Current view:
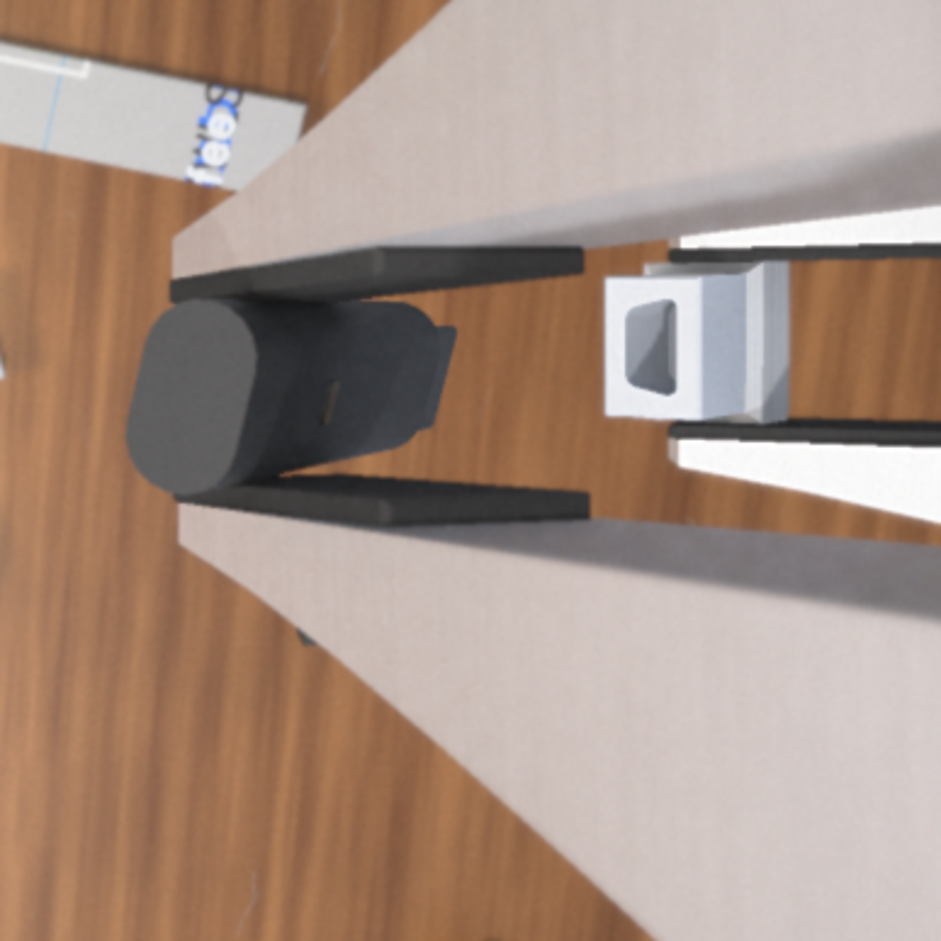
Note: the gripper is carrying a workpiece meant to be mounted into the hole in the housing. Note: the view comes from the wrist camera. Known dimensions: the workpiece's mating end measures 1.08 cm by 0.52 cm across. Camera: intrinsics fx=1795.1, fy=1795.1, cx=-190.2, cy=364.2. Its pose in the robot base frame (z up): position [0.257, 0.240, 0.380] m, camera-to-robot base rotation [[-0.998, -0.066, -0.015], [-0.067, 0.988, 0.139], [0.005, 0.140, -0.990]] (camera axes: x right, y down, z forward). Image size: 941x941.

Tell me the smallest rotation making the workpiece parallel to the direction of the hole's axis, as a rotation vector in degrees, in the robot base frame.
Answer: [-2, 15, 3]
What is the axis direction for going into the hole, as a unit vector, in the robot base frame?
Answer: [-0.76, -0.01, -0.65]
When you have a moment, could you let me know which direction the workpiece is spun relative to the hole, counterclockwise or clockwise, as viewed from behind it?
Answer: Clockwise
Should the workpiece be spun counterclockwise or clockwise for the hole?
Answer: Counterclockwise
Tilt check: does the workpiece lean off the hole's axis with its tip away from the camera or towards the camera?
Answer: away
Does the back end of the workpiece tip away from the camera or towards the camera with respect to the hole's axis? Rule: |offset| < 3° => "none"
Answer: towards
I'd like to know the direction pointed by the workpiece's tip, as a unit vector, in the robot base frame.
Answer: [-0.57, 0.05, -0.82]
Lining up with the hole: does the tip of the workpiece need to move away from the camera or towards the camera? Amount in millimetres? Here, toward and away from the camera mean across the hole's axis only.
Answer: 2.7 mm away
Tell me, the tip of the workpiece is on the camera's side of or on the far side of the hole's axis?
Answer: camera's side
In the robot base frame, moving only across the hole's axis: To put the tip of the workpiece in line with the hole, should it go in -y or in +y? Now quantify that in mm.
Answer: 0.4 mm +y
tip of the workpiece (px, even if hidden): (422, 372)
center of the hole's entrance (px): (651, 347)
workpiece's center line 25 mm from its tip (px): (343, 380)
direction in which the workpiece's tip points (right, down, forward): [0.56, -0.03, 0.83]
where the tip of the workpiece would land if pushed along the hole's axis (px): (673, 347)
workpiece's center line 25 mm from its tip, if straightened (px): (277, 387)
